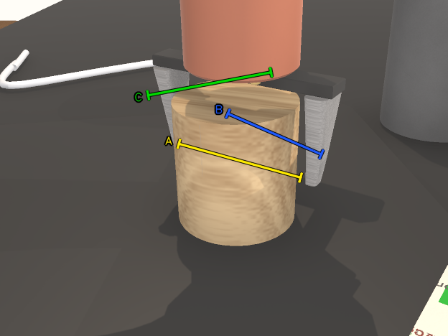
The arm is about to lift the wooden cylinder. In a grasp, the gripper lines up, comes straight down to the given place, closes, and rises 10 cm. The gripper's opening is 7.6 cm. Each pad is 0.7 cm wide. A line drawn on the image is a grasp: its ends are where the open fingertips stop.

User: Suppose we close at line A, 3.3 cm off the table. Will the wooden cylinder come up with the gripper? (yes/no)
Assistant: yes
